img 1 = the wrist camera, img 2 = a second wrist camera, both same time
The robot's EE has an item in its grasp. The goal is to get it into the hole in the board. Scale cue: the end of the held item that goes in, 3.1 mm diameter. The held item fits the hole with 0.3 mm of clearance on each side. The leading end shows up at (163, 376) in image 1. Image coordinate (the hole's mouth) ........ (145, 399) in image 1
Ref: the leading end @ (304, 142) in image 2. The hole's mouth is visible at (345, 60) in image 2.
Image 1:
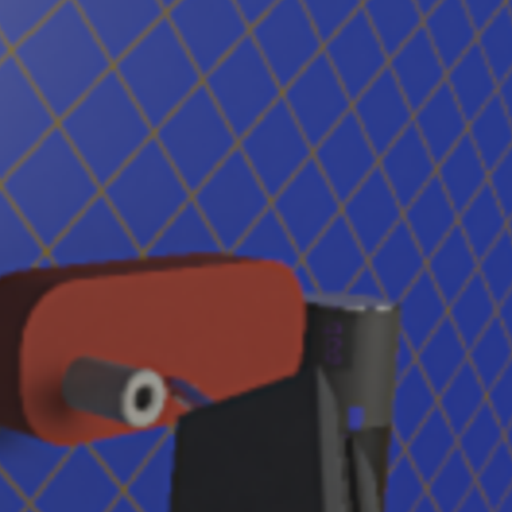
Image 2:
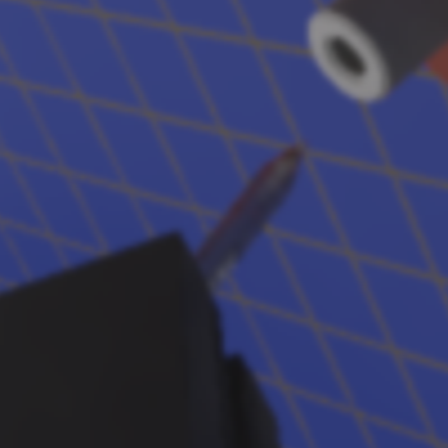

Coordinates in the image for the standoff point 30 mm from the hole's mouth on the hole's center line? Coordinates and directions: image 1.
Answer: (303, 442)
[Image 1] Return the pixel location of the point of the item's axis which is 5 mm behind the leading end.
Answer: (181, 389)
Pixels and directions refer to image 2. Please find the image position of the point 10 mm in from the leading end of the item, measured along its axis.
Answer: (240, 225)
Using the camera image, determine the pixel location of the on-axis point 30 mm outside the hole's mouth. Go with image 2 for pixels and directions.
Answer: (61, 298)
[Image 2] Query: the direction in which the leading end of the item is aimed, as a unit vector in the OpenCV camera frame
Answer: [0.51, -0.66, 0.55]
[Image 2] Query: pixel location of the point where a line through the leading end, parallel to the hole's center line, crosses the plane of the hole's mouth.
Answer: (350, 102)
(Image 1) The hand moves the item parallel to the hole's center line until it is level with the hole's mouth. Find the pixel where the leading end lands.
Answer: (137, 370)
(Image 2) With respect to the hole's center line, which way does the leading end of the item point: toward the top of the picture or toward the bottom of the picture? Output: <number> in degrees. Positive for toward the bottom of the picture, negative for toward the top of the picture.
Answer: -9
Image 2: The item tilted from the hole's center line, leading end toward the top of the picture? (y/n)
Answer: Yes
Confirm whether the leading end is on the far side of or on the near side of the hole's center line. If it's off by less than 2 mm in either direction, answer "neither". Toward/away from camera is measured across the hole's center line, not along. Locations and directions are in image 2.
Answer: Far side
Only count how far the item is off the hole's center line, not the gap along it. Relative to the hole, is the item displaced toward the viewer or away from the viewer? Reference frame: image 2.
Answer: Away from the viewer
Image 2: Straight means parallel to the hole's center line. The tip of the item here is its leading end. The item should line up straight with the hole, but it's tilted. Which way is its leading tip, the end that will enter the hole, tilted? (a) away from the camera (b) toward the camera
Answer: a
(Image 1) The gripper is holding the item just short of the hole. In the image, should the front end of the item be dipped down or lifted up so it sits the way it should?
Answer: down
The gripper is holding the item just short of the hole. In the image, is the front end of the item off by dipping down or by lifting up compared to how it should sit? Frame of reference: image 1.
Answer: up
